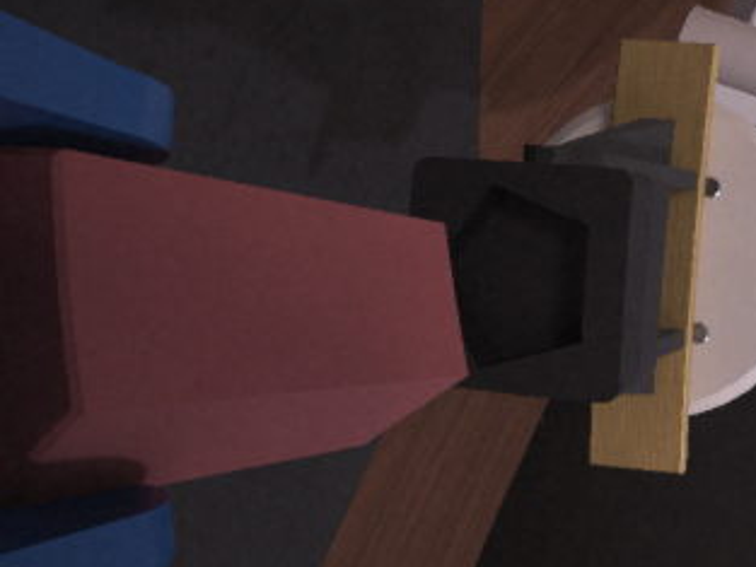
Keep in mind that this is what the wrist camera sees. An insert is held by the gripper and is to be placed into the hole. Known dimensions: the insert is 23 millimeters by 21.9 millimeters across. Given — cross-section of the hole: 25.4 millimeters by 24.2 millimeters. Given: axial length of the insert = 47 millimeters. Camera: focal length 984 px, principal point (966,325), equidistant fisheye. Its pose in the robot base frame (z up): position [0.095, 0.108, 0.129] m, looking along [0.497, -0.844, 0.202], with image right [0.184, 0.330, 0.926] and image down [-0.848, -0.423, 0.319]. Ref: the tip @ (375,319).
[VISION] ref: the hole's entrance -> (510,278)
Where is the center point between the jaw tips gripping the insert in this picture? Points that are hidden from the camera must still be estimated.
(119,325)
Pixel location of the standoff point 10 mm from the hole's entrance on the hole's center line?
(483,282)
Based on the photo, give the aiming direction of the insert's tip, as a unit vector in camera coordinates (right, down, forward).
[0.00, 0.00, 1.00]
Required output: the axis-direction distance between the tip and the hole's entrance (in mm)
41
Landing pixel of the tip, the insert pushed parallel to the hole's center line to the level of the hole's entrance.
(516,291)
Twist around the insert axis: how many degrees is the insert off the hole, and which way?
16°, counterclockwise
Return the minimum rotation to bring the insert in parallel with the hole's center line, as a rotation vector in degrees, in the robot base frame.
[6, 4, 3]
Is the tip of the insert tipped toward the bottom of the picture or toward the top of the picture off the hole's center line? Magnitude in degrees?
6° down
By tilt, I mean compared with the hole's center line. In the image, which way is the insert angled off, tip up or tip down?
Tip down
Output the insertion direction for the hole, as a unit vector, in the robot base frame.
[0.56, -0.83, 0.07]
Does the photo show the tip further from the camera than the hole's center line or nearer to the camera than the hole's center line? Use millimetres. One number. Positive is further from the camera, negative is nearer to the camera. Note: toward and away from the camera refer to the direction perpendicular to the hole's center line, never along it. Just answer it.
-1
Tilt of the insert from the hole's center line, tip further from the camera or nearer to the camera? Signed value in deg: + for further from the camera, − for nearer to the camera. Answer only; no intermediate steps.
-5
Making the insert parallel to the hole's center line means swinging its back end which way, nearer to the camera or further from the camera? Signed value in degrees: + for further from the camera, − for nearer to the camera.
-5
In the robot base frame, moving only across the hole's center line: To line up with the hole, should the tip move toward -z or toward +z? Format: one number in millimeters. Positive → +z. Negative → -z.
-1
